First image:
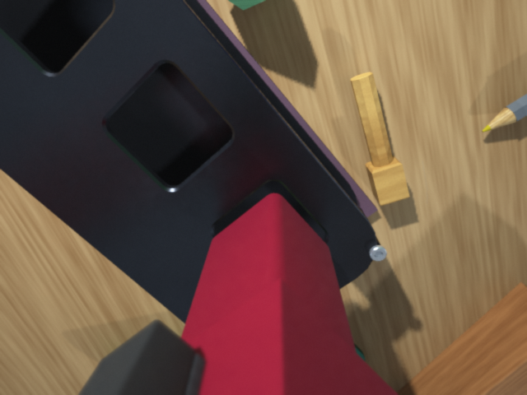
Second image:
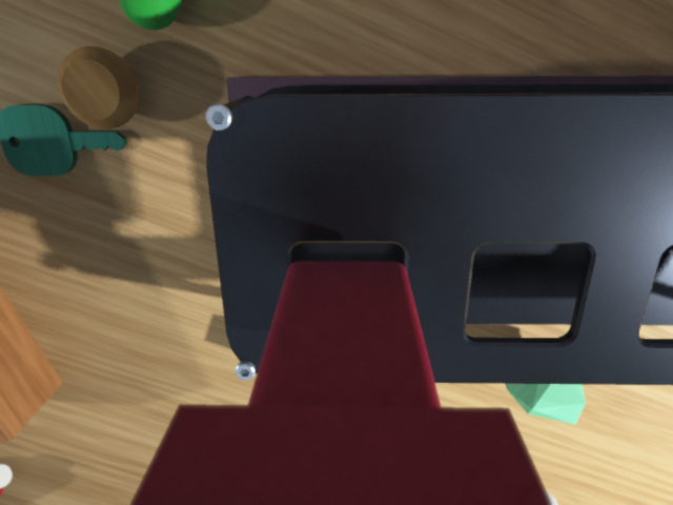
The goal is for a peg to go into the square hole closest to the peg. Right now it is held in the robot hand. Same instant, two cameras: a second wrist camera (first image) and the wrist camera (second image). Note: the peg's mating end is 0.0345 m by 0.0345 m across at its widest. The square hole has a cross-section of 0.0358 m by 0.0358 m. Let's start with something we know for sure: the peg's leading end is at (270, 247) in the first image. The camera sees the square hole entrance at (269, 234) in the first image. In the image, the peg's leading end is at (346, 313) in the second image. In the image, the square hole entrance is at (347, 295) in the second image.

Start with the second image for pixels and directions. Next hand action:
It's lined up and straight, so slide it straight in.

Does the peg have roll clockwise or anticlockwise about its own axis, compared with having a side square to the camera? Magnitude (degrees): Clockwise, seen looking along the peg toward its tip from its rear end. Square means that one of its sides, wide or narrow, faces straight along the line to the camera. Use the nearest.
1° anticlockwise
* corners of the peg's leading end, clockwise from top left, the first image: (206, 243), (275, 188), (333, 252), (265, 298)
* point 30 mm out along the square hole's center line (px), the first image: (268, 278)
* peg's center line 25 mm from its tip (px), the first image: (269, 288)
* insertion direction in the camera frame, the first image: [0.02, -0.39, 0.92]
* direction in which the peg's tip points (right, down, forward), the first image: [0.02, -0.39, 0.92]
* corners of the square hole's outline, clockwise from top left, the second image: (289, 243), (406, 244), (401, 343), (294, 342)
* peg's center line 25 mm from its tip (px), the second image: (345, 365)
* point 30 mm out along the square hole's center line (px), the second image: (346, 351)
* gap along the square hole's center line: 10 mm
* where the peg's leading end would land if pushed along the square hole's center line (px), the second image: (347, 297)
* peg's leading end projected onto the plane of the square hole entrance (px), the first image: (270, 234)

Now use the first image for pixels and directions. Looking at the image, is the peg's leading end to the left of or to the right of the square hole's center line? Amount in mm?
0 mm
